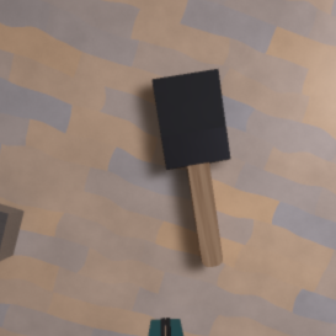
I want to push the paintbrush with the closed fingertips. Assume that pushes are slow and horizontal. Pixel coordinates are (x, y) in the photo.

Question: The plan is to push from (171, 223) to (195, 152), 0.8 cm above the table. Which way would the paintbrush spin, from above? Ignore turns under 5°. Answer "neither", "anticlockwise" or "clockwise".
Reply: neither
